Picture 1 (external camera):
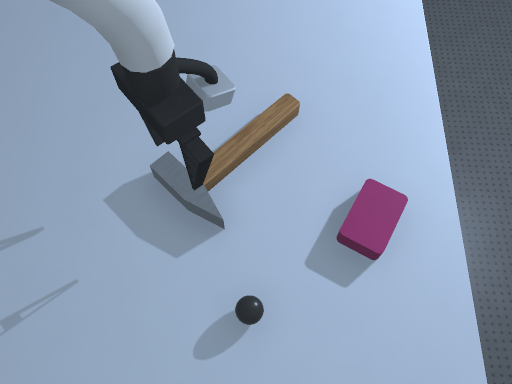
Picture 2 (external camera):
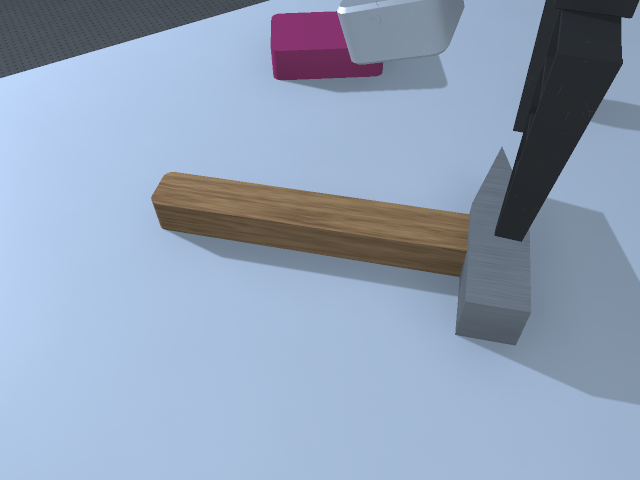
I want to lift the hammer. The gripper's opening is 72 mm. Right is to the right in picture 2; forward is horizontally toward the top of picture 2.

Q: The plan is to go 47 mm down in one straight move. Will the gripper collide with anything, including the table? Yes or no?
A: Yes
